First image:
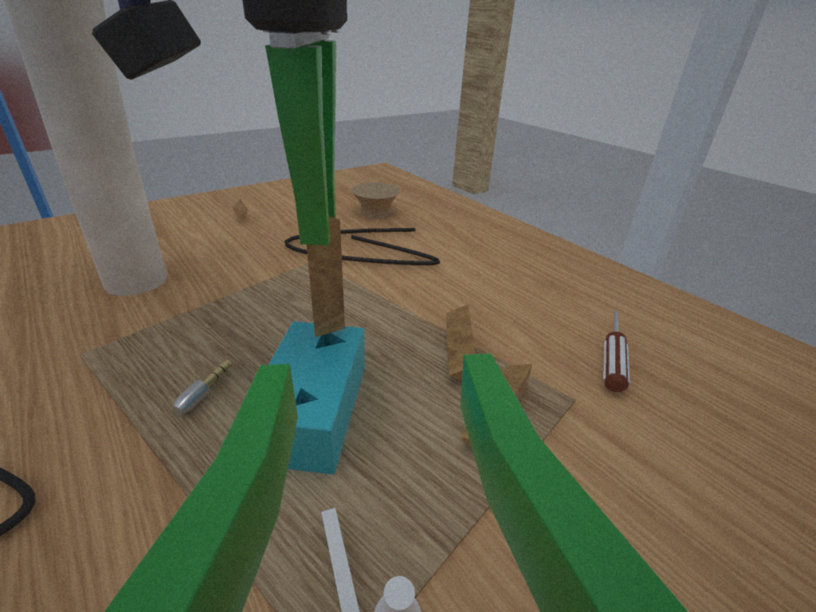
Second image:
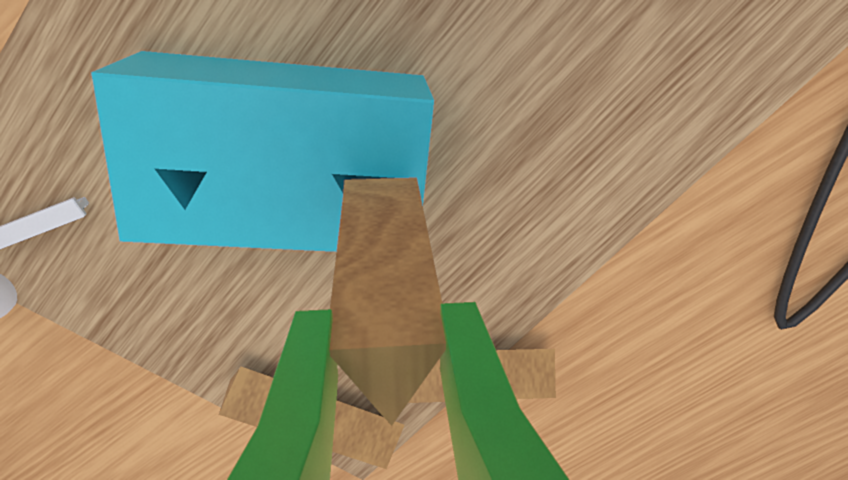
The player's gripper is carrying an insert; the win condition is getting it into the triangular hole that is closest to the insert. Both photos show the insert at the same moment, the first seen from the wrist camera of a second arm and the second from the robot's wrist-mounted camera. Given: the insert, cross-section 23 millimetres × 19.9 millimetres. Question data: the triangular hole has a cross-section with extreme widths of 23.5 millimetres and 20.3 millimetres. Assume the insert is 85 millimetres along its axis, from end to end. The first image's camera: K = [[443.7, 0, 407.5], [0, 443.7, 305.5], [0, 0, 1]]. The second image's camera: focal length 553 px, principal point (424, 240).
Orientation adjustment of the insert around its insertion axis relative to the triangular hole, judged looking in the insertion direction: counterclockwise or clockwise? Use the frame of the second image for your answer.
clockwise
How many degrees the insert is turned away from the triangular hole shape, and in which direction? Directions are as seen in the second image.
6° counterclockwise
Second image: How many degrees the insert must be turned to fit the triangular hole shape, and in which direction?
6° clockwise
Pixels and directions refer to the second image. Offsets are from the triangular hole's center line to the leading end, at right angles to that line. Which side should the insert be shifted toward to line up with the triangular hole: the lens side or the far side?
the far side
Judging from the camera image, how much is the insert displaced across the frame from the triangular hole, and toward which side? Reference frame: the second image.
5.2 mm toward the right
